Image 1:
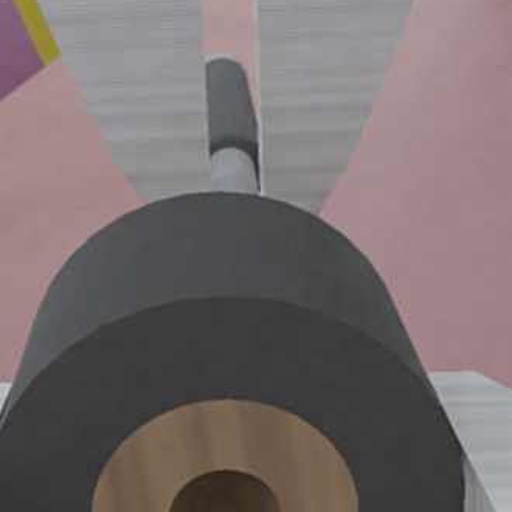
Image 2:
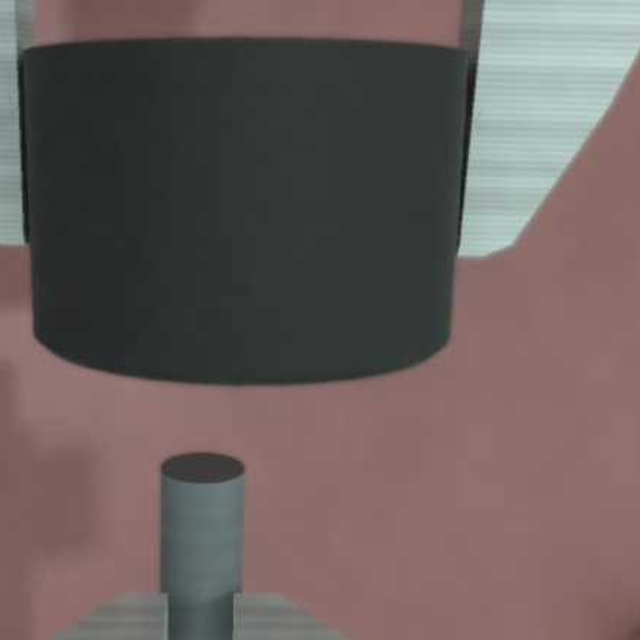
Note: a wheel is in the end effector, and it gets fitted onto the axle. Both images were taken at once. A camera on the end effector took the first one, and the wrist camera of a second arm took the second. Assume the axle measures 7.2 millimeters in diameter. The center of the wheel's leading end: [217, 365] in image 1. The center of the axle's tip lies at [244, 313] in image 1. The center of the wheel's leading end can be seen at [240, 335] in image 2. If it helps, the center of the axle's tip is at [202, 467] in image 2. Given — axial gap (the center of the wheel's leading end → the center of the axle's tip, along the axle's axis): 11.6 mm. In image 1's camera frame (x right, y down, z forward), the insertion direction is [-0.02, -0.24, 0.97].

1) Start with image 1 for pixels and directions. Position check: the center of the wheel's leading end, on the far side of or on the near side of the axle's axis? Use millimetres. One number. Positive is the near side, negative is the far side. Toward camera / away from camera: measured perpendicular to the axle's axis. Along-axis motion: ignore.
0.3
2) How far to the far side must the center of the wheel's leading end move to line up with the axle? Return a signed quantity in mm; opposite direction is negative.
0.3
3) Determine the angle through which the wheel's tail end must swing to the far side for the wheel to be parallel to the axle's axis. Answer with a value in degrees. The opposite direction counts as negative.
-2
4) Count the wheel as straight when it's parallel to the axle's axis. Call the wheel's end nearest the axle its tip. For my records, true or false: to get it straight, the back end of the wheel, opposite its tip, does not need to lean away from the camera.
True
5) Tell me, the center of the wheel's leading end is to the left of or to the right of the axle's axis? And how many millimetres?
Left, 2.9 mm
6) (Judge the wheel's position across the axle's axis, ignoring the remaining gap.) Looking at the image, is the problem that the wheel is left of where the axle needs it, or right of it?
It's left of it.
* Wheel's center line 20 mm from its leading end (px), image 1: [224, 502]
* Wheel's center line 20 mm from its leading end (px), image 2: [243, 81]
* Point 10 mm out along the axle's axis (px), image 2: [204, 353]
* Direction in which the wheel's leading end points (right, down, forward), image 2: [-0.01, 0.97, 0.23]
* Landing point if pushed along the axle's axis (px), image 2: [236, 468]
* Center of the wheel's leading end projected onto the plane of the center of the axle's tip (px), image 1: [215, 312]
